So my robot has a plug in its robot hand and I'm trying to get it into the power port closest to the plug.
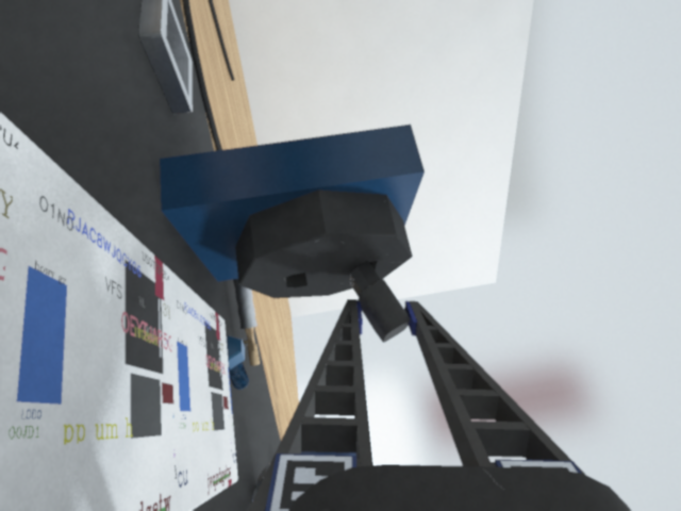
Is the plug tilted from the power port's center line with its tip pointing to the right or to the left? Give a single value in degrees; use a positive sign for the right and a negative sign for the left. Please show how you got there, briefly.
Tip at [357, 272]
30 mm back along its center line: [396, 331]
If it were straight, that would be at [372, 341]
The difference has a component of 25.7 px to the right
At about 2.45 px/mm, that's 25.7 / 2.45 = 10.5 mm
Its tail end leans asin(10.5 / 30) = 20° that way, so its tip points to the left
=> -20
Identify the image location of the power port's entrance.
[365, 269]
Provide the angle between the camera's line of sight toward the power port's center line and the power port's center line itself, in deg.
71°
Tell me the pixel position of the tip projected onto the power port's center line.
[366, 273]
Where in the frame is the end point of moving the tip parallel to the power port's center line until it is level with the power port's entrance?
[357, 268]
